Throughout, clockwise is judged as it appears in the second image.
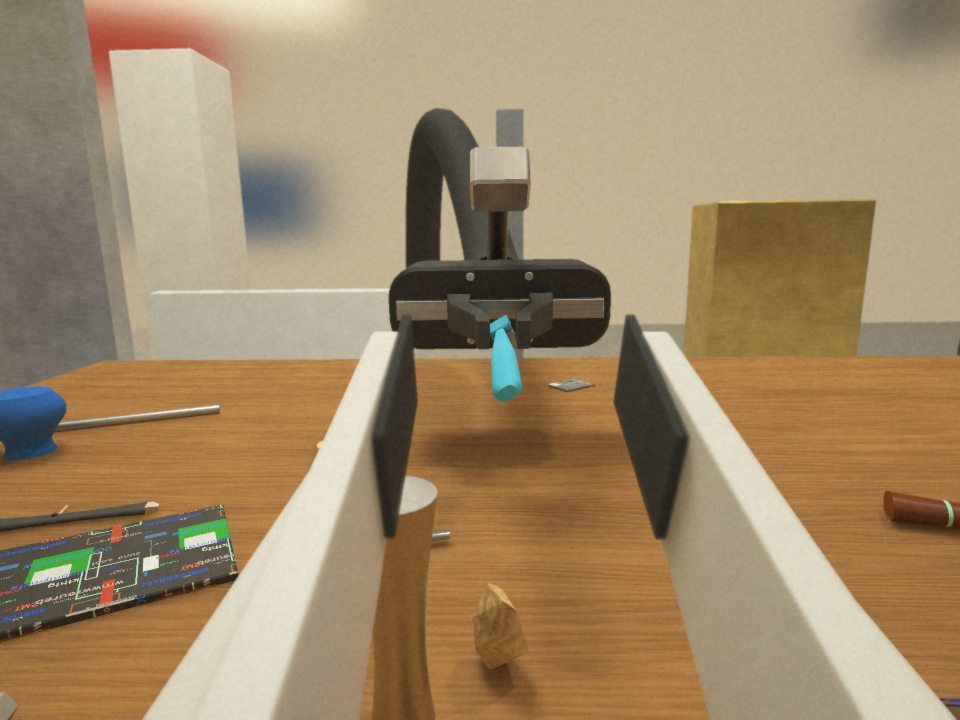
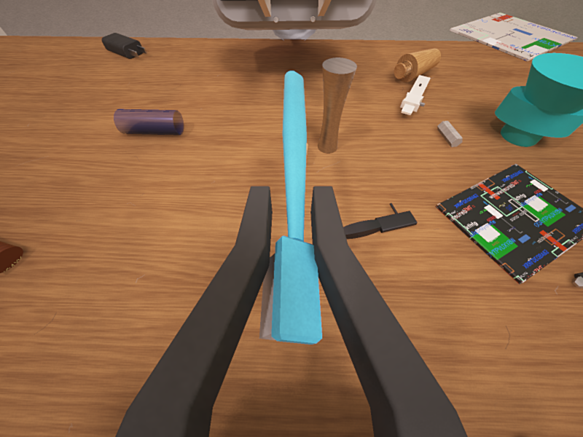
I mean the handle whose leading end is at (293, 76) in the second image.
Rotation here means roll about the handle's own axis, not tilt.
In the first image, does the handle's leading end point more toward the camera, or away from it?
Toward

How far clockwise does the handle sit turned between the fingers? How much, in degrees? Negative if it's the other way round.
30

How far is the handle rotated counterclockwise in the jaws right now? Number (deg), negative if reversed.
-30
